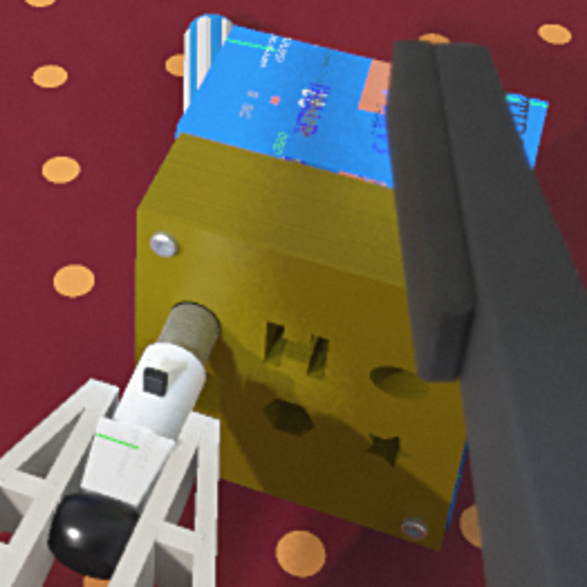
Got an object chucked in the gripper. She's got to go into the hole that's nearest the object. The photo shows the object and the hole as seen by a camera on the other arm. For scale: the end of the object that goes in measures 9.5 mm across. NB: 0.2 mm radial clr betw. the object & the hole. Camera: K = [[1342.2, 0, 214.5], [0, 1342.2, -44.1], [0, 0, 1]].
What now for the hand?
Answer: It's lined up and straight, so slide it straight in.

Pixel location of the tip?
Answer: (195, 321)

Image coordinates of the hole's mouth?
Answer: (195, 320)

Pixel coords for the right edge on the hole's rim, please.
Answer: (219, 332)

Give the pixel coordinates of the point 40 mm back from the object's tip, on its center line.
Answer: (109, 507)

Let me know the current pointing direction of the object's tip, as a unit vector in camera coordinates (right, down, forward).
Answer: [0.33, -0.53, 0.78]

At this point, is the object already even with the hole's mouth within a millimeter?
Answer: Yes

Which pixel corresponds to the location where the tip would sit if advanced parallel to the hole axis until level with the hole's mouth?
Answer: (195, 320)

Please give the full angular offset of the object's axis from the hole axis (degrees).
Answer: 0°
